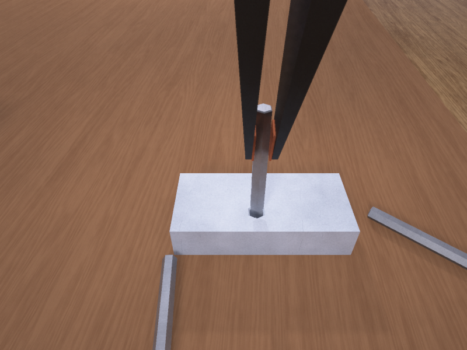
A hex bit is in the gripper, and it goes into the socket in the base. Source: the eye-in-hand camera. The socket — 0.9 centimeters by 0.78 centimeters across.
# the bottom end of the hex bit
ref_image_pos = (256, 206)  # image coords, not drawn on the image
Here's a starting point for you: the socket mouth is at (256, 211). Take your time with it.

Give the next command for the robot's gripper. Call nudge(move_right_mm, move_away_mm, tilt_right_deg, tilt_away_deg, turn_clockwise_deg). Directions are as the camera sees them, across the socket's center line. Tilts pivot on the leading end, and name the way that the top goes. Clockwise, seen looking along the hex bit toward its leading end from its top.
nudge(0.0, -0.1, 0, 0, 0)
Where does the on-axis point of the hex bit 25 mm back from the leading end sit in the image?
(259, 173)
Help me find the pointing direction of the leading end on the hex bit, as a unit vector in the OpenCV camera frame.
[0.00, 0.75, 0.67]
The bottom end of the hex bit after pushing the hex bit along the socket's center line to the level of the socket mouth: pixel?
(256, 211)
